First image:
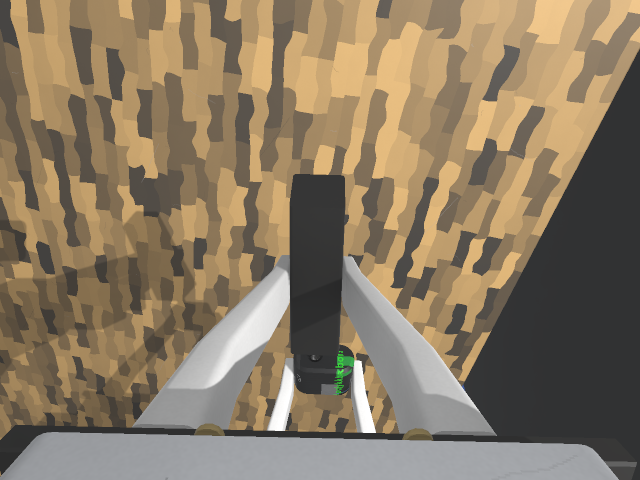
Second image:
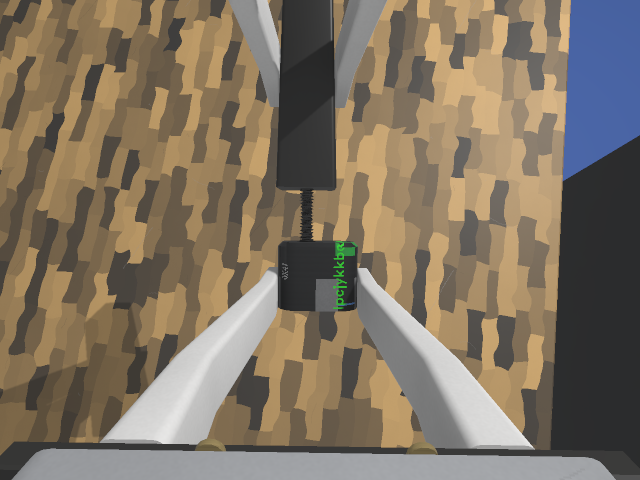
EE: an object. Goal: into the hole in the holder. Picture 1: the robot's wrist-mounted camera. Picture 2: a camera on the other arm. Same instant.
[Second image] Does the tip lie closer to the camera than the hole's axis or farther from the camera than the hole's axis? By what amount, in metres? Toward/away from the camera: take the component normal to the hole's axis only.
closer, 0.0002 m
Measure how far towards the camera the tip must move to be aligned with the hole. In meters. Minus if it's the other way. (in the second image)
-0.0002
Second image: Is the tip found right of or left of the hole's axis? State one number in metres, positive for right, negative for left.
0.0000
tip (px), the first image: [315, 355]
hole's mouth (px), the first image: [315, 355]
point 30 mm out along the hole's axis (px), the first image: [315, 323]
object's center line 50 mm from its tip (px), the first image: [316, 298]
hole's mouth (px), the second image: [306, 241]
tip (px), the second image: [306, 240]
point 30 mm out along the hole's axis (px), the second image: [307, 167]
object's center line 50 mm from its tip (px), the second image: [307, 116]
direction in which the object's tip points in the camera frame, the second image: [-0.01, 1.00, 0.07]
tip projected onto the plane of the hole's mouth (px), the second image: [306, 241]
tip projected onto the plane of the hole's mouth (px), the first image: [315, 355]
